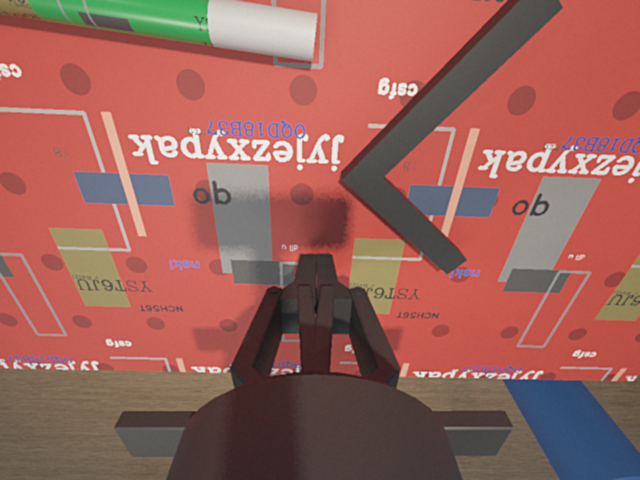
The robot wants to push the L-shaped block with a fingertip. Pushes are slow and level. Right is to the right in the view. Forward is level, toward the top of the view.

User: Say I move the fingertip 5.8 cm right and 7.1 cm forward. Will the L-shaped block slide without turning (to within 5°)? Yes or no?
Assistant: Yes

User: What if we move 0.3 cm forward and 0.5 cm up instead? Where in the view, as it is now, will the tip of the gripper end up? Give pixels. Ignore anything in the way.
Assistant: (316, 272)

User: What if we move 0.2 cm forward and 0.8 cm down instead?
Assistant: (316, 260)
